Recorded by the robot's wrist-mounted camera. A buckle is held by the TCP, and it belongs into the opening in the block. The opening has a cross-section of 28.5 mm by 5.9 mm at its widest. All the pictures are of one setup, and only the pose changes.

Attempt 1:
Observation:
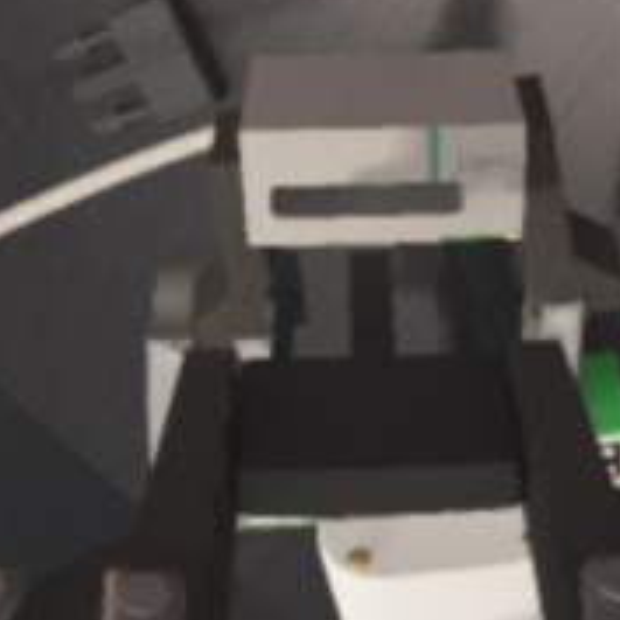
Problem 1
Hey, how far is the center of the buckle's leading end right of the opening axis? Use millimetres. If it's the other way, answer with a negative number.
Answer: 0
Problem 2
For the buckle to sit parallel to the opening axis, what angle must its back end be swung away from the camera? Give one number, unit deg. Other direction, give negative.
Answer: 0
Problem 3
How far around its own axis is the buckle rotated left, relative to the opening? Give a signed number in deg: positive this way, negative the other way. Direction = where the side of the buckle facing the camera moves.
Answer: 0

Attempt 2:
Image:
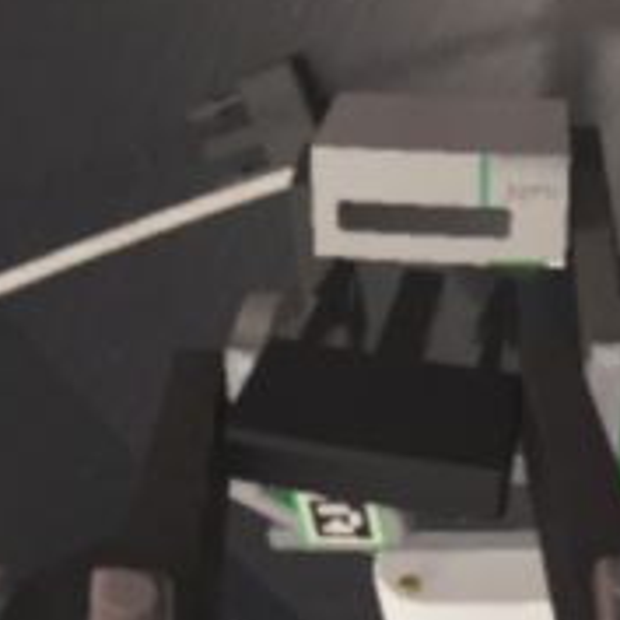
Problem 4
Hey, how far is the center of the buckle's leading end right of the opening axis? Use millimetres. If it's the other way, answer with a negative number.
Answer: +2
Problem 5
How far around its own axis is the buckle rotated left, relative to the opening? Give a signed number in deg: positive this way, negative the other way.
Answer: -4

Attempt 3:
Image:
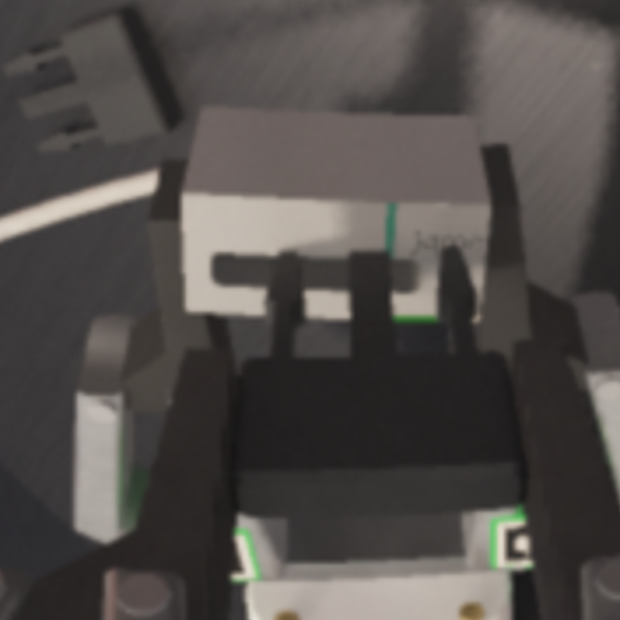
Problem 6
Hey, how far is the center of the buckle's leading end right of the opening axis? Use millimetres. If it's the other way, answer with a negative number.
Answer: +7
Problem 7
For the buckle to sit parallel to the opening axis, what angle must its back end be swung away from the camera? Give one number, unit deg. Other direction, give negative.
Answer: 0
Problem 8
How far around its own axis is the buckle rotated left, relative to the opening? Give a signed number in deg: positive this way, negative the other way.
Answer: +4

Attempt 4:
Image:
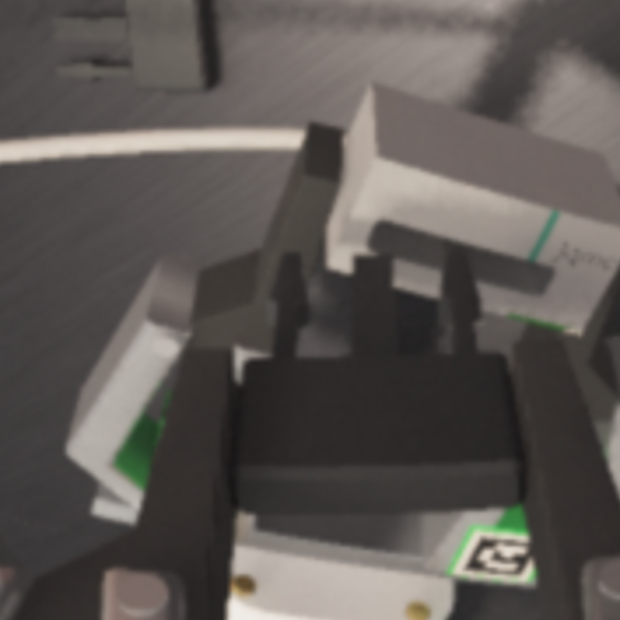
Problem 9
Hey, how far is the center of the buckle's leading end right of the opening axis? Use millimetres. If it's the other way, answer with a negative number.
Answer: -12
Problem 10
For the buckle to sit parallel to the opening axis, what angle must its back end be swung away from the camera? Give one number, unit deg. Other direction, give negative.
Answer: 0
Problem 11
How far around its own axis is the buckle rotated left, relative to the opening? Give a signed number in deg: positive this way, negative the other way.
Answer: +22

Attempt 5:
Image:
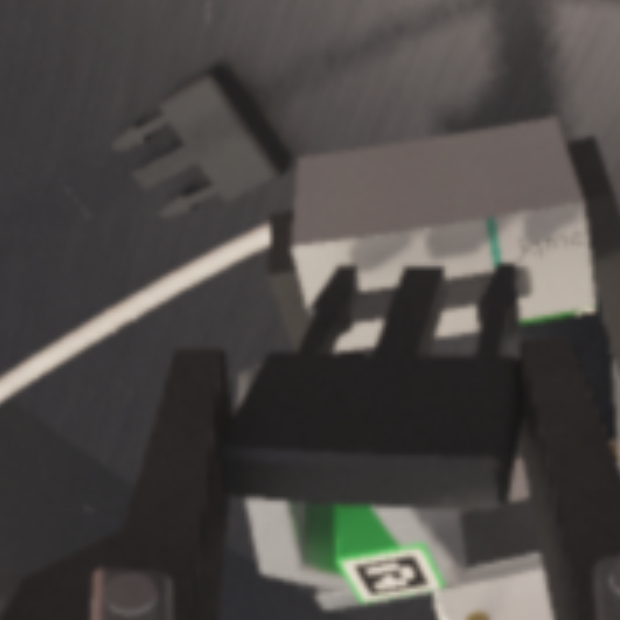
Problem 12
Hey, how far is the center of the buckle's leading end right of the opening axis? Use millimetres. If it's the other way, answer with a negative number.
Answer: -1
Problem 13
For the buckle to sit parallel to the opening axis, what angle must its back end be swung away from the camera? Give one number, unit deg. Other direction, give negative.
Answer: +7
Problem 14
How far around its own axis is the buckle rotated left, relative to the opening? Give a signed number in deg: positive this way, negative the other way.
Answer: -2

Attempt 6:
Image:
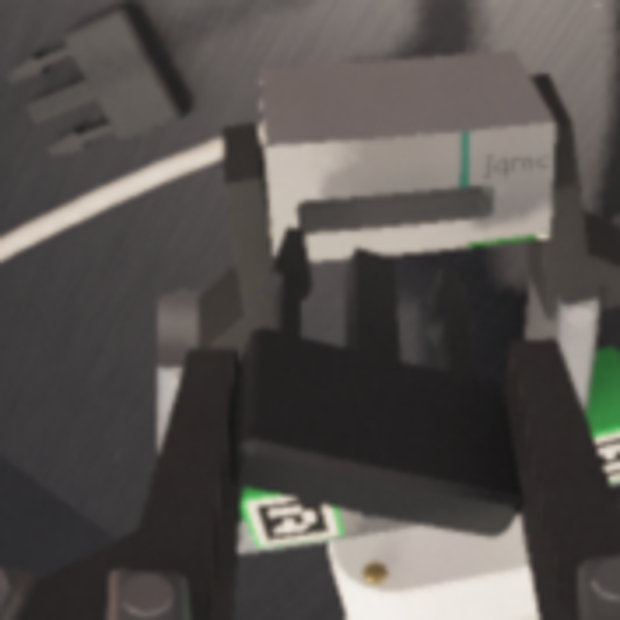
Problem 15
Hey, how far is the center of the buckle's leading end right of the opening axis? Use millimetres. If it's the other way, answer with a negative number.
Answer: -5
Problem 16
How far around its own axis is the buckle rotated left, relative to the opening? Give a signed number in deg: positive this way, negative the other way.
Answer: -20
